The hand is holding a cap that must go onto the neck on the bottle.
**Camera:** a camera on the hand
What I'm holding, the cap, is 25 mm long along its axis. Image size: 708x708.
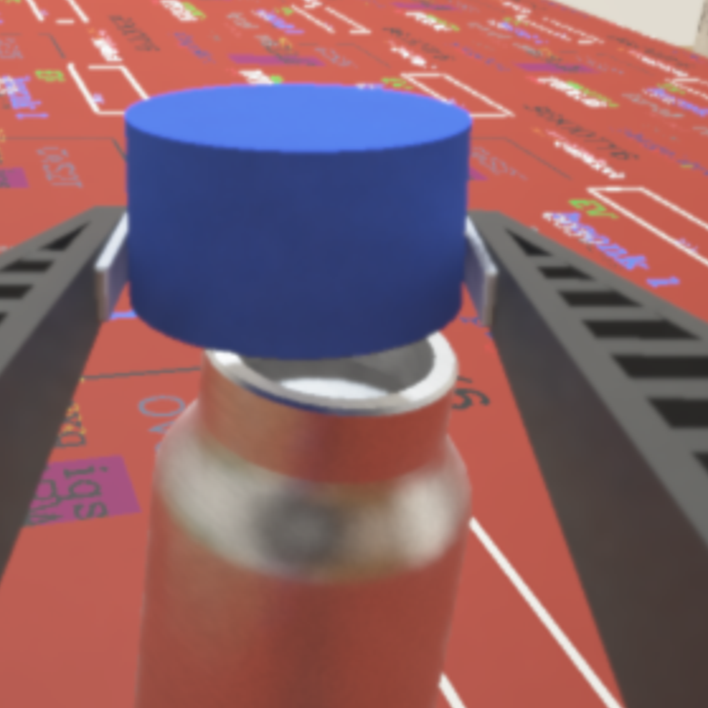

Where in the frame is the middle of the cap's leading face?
(296, 293)
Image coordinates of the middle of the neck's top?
(331, 342)
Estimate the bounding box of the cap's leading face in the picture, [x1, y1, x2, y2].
[129, 242, 461, 361]
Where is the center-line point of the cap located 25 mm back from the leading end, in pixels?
(298, 114)
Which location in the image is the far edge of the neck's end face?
(336, 291)
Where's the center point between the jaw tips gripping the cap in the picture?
(297, 231)
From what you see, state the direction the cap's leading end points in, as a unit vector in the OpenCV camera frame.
[-0.02, 0.97, 0.23]
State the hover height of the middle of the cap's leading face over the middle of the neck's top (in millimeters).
16.4 mm
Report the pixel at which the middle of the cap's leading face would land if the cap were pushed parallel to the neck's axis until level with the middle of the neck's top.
(283, 398)
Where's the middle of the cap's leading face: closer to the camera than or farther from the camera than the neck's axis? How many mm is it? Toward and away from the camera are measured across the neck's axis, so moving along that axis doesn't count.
closer, 18.7 mm
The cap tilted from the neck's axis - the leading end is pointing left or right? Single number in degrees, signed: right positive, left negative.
+5.9
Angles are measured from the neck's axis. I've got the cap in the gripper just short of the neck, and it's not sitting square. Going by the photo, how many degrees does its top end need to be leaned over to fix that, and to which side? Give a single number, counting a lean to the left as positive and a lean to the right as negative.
-5.9°
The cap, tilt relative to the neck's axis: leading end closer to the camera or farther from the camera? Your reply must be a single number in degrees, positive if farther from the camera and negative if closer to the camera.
-4.4
